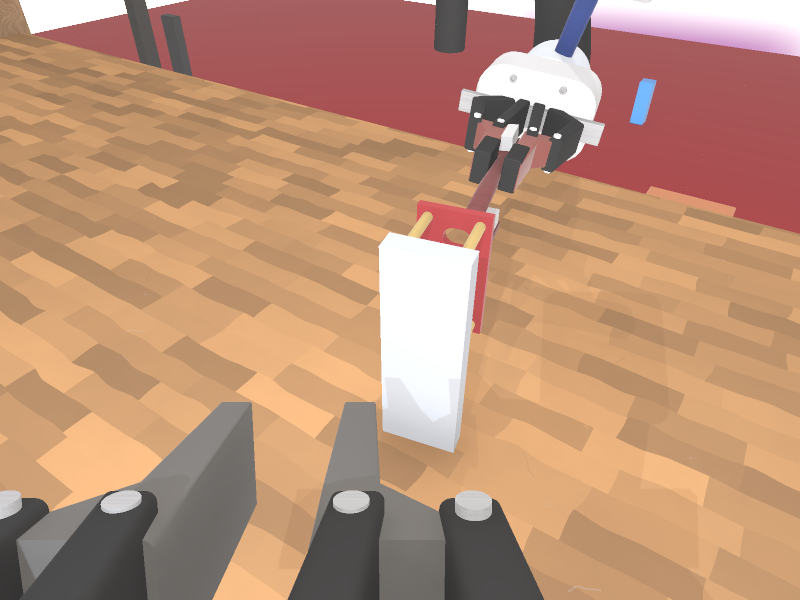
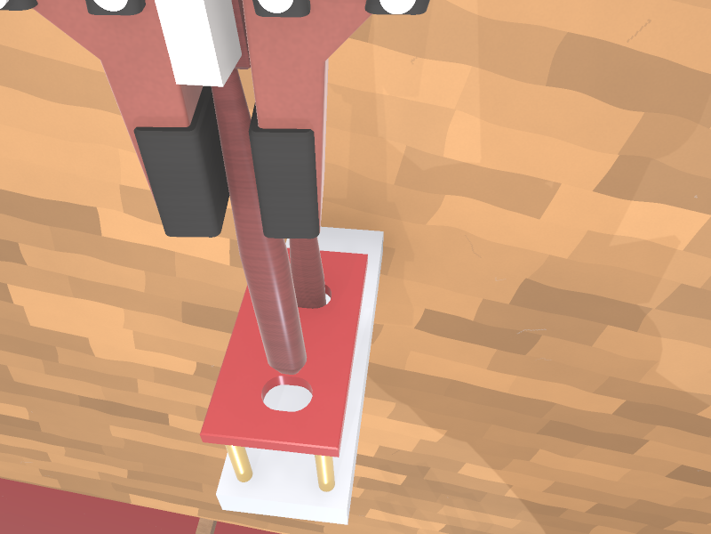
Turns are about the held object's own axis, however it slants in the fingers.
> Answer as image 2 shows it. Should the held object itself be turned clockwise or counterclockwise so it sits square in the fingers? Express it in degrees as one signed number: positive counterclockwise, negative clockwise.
9

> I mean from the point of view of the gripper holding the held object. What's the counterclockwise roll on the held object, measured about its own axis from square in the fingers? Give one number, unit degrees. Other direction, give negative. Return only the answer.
-9

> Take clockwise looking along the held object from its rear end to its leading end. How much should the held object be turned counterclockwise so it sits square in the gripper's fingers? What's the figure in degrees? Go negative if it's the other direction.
9
